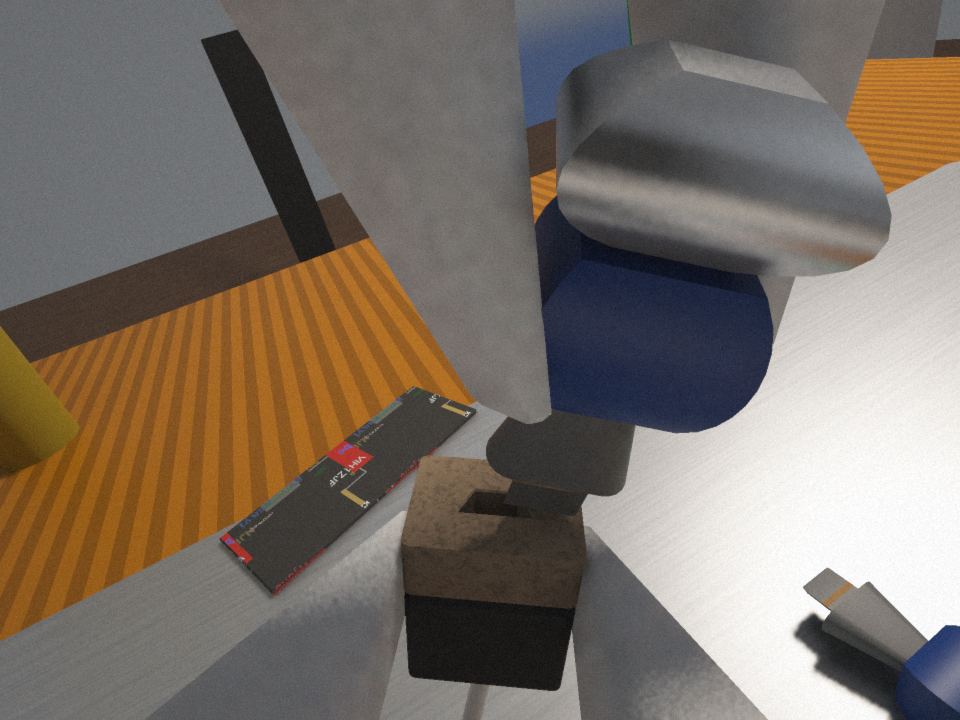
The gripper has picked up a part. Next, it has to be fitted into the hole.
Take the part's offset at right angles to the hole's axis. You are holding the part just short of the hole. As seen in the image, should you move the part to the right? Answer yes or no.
No

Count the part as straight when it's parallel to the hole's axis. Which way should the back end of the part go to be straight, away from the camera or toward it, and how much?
Away from the camera, 13 degrees.

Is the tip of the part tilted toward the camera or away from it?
away

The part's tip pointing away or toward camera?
away

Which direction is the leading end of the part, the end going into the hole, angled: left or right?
left
